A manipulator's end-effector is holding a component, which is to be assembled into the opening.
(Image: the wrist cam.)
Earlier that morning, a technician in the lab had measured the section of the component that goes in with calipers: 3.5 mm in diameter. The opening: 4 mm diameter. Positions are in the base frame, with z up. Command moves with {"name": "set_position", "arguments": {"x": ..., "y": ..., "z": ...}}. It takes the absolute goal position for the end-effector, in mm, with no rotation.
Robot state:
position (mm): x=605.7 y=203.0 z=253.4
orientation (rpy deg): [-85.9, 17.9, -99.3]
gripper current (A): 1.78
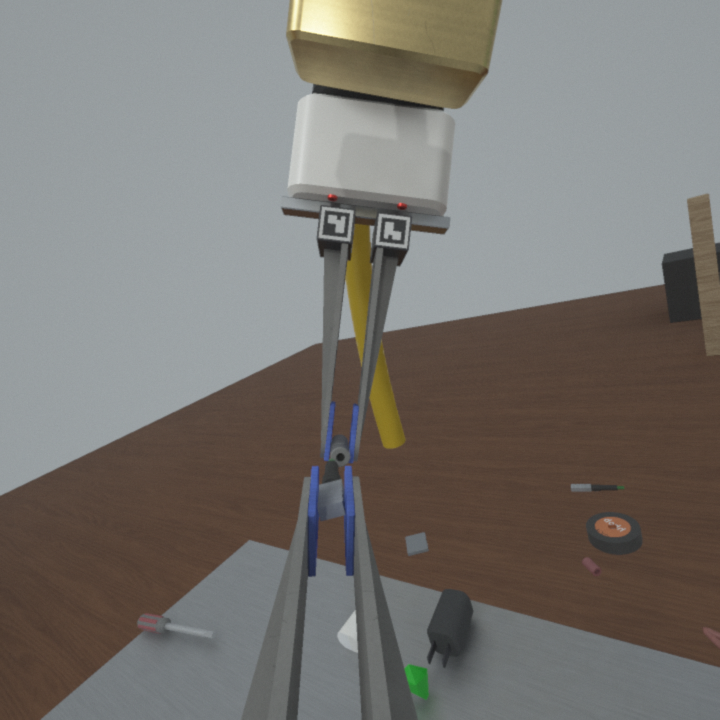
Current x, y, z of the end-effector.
x=605.7 y=203.0 z=253.4
